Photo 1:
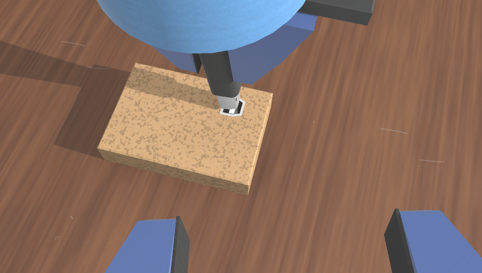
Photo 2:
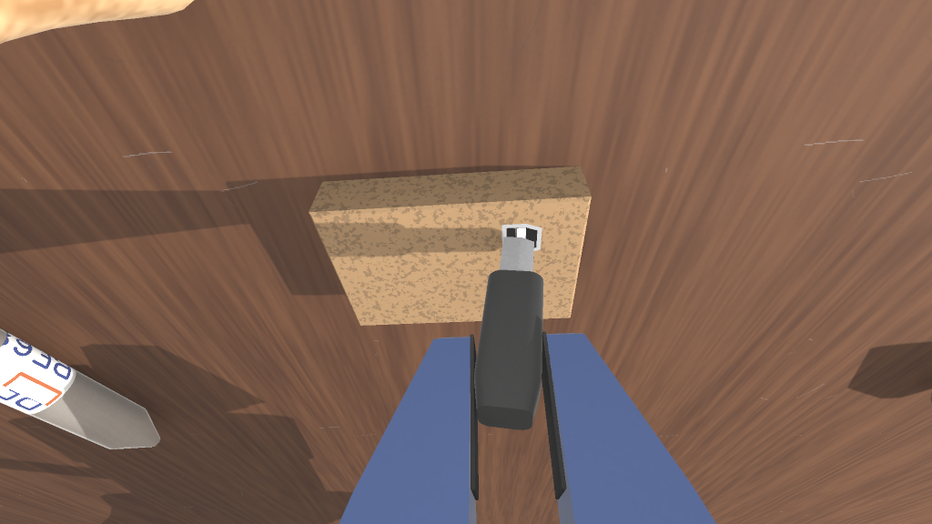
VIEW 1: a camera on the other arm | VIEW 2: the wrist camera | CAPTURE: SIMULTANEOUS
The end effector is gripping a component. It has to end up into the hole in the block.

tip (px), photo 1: (230, 102)
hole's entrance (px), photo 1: (233, 106)
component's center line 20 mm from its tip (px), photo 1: (223, 75)
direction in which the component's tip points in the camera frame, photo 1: [0.12, 0.47, 0.87]
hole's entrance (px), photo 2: (521, 239)
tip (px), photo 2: (518, 248)
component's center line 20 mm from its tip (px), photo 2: (513, 314)
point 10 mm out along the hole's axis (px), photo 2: (525, 268)
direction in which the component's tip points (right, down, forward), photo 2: [0.15, -0.72, 0.68]
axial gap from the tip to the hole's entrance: 3 mm
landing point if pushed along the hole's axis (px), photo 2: (517, 239)
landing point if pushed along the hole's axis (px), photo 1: (230, 105)
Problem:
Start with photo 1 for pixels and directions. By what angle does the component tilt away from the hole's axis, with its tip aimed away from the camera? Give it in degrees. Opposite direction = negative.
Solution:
-2
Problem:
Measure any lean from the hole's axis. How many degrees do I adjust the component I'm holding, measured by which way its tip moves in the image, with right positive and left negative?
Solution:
-8°
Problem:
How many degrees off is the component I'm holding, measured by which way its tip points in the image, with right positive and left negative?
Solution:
8°
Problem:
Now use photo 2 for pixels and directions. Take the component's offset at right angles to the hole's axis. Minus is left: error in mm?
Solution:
-1 mm
